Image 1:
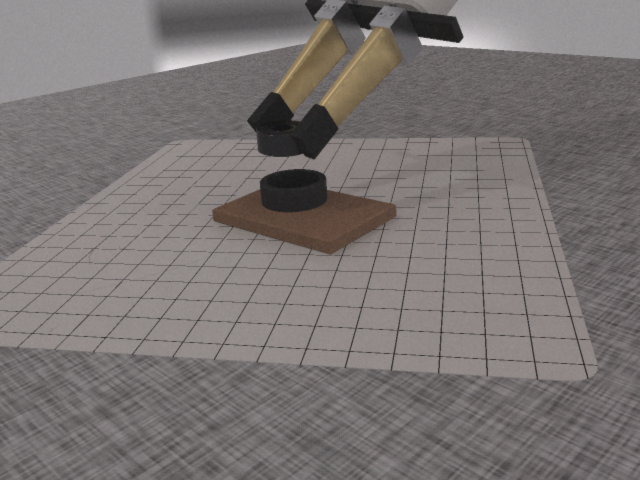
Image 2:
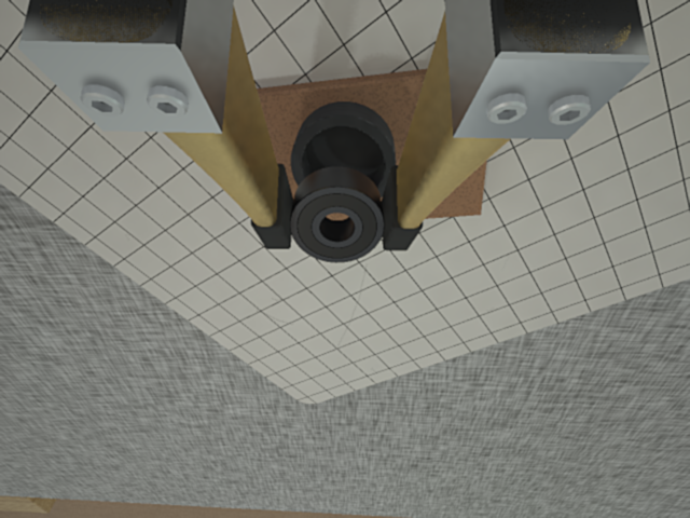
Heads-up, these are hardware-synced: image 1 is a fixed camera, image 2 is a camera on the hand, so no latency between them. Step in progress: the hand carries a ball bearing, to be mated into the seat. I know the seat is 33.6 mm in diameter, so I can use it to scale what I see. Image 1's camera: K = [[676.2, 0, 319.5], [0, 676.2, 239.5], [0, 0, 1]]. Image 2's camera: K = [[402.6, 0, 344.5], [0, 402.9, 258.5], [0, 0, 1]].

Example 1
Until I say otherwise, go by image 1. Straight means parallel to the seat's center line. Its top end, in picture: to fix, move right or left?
left
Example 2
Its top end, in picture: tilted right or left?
right
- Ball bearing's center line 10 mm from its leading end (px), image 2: (337, 222)
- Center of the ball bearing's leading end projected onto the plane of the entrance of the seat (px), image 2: (341, 177)
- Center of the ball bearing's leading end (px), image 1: (283, 148)
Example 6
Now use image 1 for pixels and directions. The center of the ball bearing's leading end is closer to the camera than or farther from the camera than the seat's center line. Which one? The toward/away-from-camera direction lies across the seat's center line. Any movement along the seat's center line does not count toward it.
Closer
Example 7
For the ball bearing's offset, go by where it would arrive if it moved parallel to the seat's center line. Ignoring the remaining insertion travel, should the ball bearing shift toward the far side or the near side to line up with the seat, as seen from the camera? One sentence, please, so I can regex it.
It should shift toward the far side.
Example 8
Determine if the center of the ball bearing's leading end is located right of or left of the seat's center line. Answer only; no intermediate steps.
Left
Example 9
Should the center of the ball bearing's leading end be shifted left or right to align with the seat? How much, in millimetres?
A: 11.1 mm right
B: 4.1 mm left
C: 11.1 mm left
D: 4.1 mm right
D
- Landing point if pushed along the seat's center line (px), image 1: (286, 180)
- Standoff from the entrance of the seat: 21.5 mm
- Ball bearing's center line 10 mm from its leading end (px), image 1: (283, 132)
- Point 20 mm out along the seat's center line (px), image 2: (339, 193)
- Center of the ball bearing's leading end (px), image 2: (337, 206)
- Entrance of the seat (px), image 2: (342, 167)
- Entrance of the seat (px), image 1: (292, 179)
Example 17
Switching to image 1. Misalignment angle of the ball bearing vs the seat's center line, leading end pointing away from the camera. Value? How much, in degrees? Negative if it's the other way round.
+3.0
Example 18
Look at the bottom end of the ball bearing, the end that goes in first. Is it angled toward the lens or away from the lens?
away
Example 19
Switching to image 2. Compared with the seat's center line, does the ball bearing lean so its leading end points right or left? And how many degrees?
Left, 3.7 deg
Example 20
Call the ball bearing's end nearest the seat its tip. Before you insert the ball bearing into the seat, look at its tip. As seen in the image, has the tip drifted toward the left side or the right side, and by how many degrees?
The left side, 3.7 degrees
